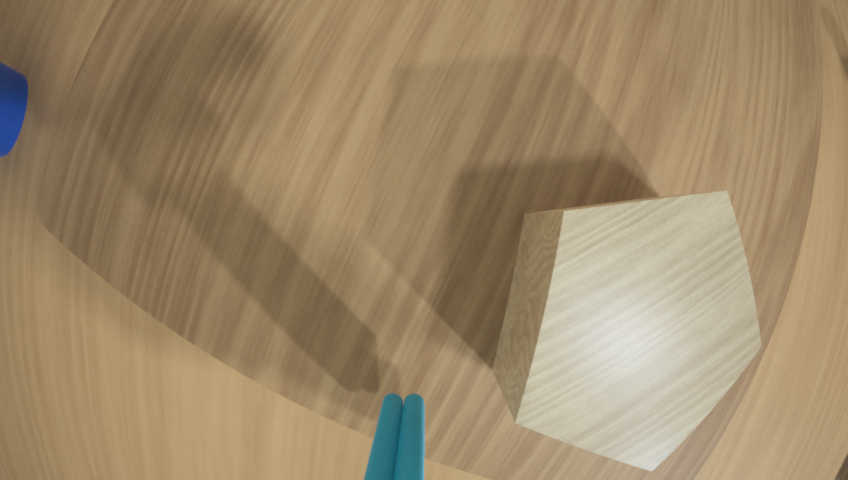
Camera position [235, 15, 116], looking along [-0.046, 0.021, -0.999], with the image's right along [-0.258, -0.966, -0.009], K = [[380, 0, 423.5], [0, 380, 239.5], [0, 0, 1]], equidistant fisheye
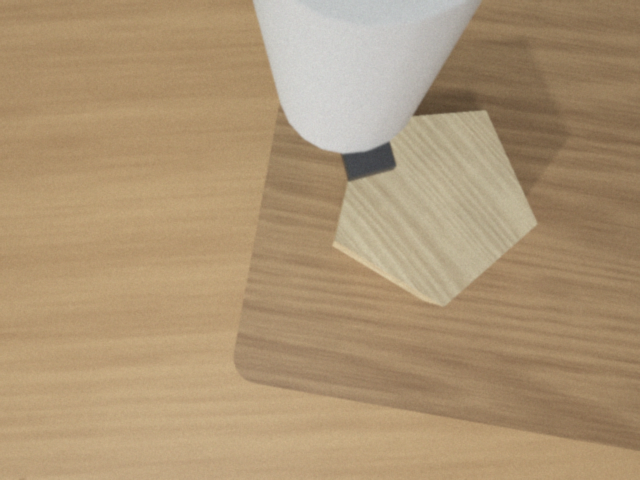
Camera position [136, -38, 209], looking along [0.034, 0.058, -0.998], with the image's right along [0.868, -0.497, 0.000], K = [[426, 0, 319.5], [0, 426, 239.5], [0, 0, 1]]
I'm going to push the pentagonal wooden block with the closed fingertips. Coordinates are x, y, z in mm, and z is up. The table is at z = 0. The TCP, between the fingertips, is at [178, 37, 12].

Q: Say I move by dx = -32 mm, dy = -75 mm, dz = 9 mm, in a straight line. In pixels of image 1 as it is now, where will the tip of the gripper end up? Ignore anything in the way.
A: [648, 444]

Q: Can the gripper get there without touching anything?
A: No.

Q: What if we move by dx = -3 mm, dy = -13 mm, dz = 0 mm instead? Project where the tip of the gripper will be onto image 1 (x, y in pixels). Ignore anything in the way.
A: [447, 421]

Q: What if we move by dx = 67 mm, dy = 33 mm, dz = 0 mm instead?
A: [239, 239]
